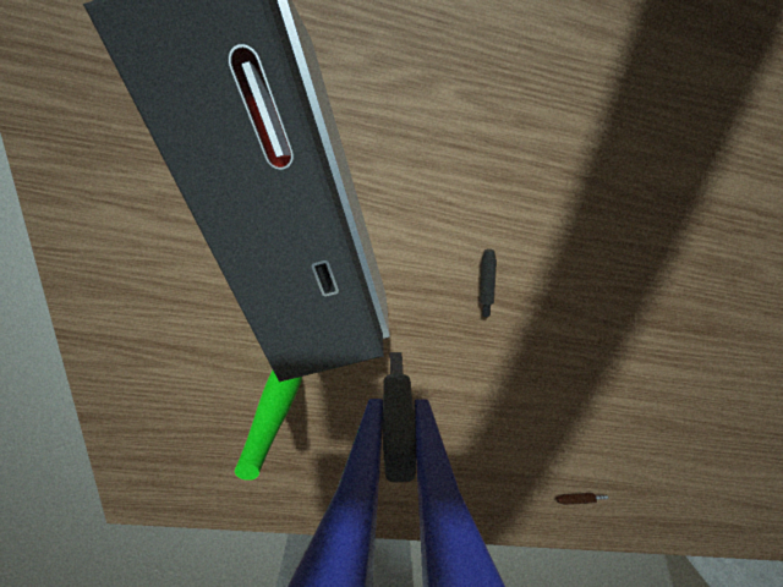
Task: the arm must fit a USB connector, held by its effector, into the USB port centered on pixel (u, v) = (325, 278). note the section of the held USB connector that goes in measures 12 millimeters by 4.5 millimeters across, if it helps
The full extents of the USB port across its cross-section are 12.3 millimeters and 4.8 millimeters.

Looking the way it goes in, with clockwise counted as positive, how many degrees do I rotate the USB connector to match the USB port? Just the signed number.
-14

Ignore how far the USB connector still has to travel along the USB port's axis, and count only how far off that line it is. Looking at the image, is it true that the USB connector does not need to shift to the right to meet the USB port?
Yes

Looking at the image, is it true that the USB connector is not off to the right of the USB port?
No

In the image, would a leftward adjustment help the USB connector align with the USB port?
Yes

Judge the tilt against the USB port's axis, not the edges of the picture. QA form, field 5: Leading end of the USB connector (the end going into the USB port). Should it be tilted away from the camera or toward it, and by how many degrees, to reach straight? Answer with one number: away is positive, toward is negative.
5°

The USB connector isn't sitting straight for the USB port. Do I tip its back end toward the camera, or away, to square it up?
Toward

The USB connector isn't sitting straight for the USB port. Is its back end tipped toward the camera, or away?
Away

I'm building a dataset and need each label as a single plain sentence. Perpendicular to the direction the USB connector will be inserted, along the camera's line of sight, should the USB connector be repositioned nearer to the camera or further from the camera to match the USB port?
It should be repositioned nearer to the camera.

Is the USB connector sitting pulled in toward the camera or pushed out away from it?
Pushed out away from the camera, 26 mm.
